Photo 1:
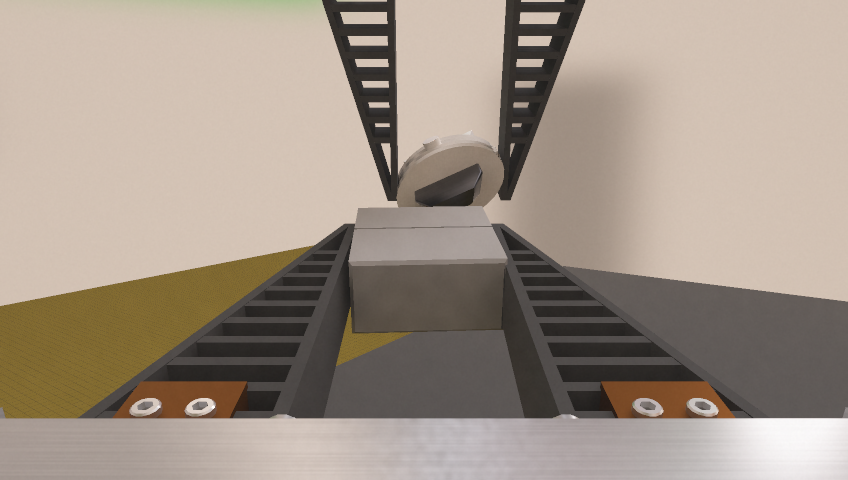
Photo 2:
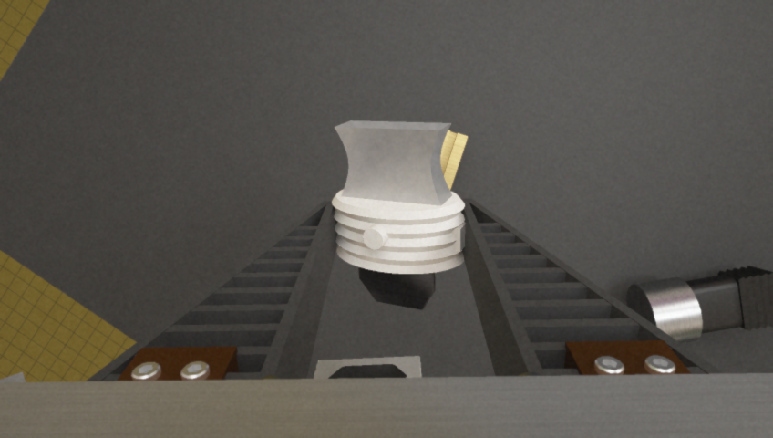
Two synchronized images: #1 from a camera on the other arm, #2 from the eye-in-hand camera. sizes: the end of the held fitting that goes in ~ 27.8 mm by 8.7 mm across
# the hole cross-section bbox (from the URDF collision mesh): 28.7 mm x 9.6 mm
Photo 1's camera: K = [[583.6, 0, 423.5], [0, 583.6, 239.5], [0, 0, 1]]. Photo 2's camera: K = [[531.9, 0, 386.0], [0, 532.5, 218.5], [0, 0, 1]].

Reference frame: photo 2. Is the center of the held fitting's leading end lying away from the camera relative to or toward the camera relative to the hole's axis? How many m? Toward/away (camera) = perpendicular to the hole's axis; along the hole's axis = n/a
toward, 0.0028 m

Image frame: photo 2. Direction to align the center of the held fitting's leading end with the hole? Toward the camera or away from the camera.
away

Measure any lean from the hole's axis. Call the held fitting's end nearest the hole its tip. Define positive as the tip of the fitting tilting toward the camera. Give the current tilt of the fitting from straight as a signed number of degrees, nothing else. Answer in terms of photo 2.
-4

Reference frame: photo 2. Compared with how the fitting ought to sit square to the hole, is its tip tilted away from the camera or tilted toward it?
Away from the camera

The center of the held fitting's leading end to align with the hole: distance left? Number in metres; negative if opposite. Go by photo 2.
0.0138

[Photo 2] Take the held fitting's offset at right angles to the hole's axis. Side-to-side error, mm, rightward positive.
13.8 mm

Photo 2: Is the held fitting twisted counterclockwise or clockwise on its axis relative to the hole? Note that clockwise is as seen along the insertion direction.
clockwise
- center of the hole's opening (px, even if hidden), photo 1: [420, 236]
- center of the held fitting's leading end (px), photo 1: [454, 203]
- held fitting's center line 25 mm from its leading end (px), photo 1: [448, 181]
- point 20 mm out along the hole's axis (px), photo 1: [417, 216]
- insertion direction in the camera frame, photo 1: [0.05, 0.35, -0.94]
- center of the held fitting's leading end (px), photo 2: [401, 301]
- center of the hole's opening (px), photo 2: [367, 372]
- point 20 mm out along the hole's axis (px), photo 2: [363, 322]
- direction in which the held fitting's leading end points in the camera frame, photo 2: [0.06, 0.94, 0.35]
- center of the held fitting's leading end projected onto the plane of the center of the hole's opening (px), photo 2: [405, 373]
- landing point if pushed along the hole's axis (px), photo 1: [463, 229]

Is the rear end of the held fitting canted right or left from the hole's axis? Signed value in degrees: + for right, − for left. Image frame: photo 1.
1
